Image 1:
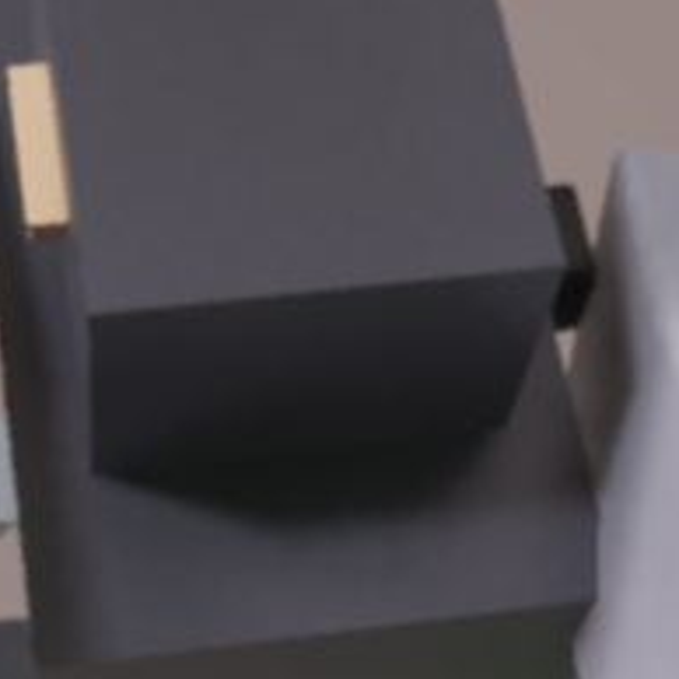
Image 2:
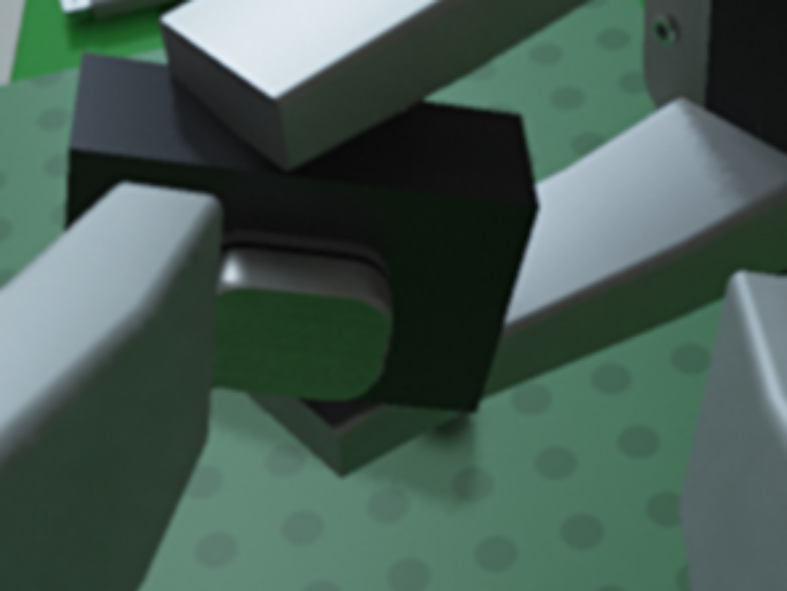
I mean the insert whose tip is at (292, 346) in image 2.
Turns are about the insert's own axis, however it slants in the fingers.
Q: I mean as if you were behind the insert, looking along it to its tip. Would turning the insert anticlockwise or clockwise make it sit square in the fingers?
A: clockwise
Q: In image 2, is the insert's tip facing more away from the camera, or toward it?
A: toward
